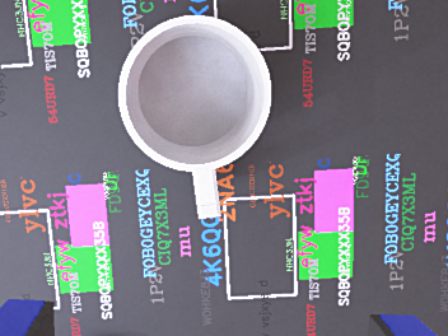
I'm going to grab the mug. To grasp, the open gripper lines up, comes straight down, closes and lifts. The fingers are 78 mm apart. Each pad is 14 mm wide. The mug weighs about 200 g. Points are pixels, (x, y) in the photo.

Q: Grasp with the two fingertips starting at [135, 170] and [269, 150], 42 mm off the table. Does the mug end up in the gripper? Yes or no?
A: Yes
